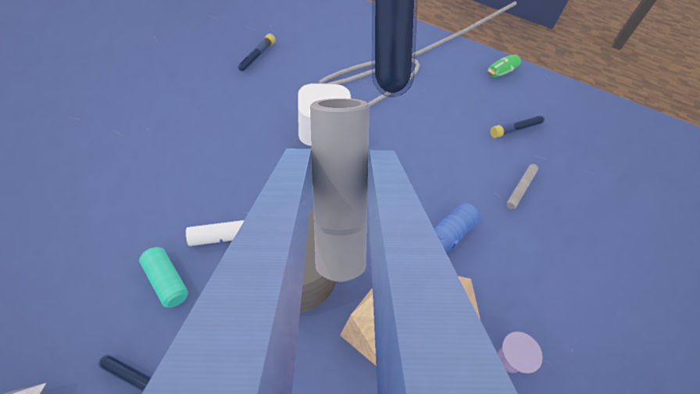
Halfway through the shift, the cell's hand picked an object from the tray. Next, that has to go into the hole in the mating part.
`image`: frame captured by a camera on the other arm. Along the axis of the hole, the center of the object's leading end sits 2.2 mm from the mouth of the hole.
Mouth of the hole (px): (339, 103)
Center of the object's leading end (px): (392, 96)
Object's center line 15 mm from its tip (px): (394, 11)
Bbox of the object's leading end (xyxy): [382, 94, 401, 98]
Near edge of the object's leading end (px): (392, 98)
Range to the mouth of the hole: 8.7 cm
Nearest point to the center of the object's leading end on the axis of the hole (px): (339, 92)
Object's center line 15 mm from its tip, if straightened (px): (396, 11)
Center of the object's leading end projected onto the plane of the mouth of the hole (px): (391, 108)
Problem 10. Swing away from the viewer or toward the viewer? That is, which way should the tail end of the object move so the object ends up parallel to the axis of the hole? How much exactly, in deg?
Toward, 1 degree
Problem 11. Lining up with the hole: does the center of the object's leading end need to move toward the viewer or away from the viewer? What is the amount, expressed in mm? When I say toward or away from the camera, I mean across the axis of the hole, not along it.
Away, 4.0 mm
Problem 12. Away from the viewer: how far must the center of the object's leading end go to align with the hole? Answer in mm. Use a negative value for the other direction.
4.0
